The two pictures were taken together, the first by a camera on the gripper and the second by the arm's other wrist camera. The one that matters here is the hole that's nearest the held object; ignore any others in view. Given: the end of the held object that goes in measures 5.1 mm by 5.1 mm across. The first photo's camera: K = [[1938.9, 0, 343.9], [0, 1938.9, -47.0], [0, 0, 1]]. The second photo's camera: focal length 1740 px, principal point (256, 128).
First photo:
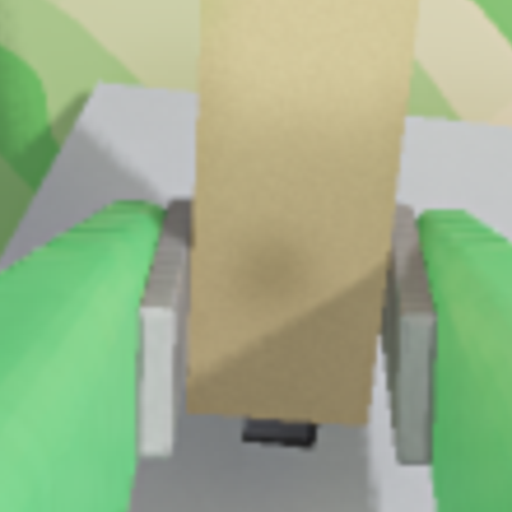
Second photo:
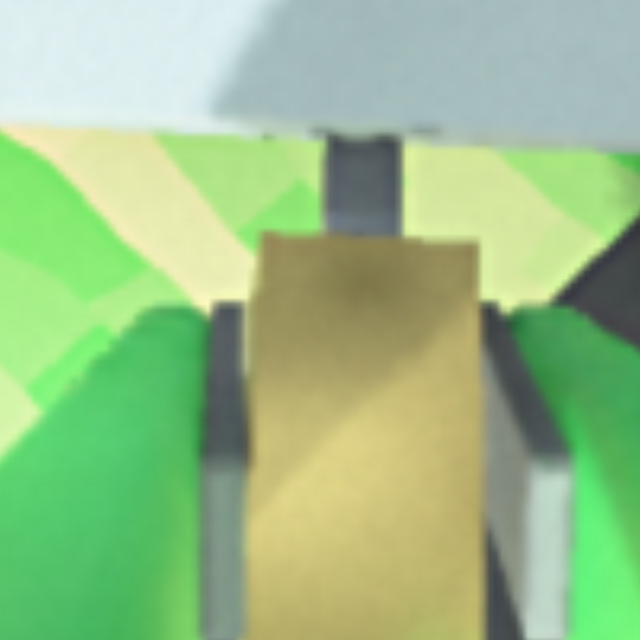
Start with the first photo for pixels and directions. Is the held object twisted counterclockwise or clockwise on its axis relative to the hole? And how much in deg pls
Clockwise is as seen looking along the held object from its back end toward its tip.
Unclear from this view: somewhere between 24 deg clockwise and 8 deg counterclockwise. I'd look again from closer, or from another side.

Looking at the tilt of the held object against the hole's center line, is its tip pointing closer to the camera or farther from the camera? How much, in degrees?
19 deg farther

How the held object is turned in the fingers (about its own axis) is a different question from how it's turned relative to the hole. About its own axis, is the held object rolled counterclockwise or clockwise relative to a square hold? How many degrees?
Hard to tell from this view: probably between 10 deg clockwise and 22 deg counterclockwise. I'd look again from closer, or from another side.

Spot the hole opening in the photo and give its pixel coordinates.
(281, 425)

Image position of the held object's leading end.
(277, 414)

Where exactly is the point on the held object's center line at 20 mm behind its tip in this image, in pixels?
(292, 234)

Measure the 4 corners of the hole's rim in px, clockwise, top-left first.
(249, 402), (320, 411), (314, 449), (240, 440)

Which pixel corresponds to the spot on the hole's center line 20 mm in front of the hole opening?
(300, 195)

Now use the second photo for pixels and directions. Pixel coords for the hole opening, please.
(356, 134)

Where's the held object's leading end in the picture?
(361, 148)

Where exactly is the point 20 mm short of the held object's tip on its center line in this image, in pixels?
(356, 451)

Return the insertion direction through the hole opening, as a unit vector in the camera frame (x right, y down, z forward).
[0.05, -1.00, 0.01]

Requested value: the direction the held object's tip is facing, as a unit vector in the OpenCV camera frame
[0.04, -0.94, 0.33]

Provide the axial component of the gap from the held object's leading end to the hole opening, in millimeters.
0.9

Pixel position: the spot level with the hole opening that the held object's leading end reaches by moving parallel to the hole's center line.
(361, 134)

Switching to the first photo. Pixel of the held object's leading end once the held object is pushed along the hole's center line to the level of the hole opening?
(277, 425)
